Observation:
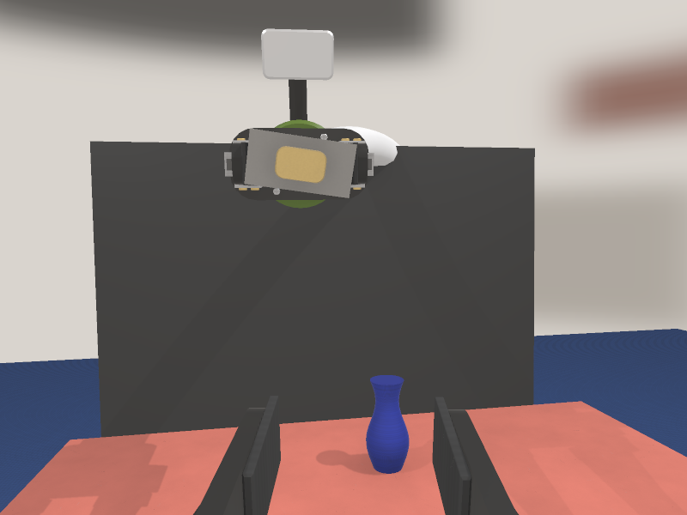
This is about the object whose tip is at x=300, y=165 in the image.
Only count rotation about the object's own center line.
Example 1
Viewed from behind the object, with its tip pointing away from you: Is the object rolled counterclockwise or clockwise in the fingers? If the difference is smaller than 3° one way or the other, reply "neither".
counterclockwise

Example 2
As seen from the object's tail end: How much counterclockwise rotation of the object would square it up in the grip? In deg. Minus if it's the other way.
-8
